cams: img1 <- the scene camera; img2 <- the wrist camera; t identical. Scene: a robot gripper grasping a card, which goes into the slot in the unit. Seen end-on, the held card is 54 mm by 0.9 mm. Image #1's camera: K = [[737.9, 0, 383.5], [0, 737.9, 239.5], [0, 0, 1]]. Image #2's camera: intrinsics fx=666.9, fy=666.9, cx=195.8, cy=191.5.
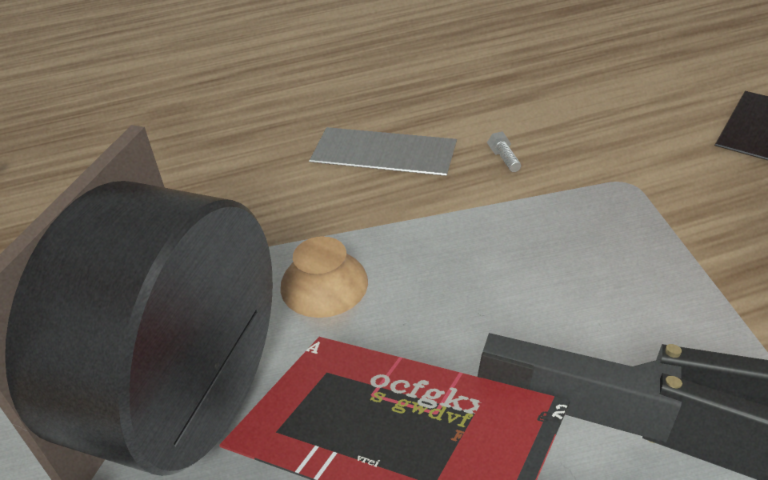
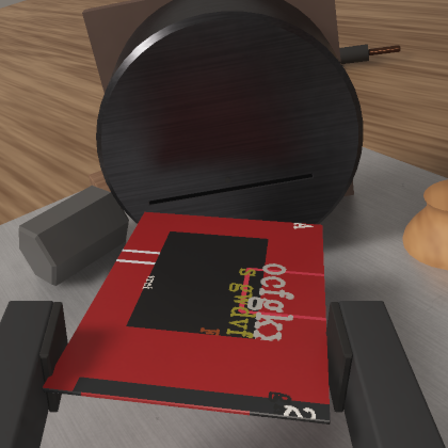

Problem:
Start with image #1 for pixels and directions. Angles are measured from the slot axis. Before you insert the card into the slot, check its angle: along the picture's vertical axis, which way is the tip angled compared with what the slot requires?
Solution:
Up

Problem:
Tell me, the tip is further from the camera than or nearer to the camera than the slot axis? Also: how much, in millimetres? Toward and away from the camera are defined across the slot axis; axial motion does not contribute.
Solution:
0.0 mm

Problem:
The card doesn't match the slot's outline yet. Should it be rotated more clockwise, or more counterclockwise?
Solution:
It should be rotated more counterclockwise.

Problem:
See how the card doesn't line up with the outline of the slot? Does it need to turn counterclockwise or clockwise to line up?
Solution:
counterclockwise

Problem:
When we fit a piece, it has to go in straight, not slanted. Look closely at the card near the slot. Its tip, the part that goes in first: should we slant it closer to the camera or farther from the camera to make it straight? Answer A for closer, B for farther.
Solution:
A

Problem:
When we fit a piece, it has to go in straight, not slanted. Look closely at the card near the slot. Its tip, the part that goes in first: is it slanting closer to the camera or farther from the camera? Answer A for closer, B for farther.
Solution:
B
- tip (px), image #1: (273, 386)
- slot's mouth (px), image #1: (218, 372)
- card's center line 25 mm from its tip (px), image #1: (341, 407)
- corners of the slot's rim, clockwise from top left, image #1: (254, 312), (255, 314), (177, 442), (176, 440)
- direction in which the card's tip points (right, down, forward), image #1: [-0.88, -0.16, 0.44]
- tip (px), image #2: (231, 219)
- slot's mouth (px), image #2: (229, 189)
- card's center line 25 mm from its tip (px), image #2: (221, 256)
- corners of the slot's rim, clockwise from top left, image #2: (151, 201), (309, 174), (309, 178), (152, 204)
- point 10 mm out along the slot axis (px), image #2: (230, 204)
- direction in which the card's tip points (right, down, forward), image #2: [0.16, -0.36, 0.92]
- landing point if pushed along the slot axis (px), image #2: (229, 189)
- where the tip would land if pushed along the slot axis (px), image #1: (218, 372)
